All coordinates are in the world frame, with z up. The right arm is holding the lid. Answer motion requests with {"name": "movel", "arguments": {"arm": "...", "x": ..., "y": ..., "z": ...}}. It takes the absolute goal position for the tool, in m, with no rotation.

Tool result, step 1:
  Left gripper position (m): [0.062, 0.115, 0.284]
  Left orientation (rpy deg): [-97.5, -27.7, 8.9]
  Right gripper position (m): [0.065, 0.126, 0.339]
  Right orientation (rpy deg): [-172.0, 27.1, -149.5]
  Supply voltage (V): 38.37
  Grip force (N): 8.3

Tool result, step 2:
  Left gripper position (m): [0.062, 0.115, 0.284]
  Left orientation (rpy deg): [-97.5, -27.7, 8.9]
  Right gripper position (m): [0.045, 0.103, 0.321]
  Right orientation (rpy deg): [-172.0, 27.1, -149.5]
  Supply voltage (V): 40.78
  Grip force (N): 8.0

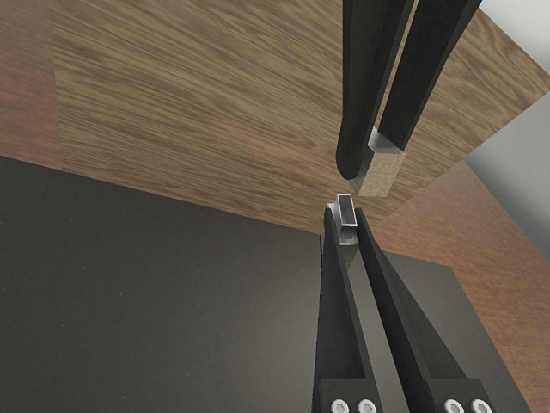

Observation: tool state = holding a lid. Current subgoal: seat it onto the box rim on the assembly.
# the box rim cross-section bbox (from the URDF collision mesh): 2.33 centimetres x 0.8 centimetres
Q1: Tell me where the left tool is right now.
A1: [0.062, 0.115, 0.284]
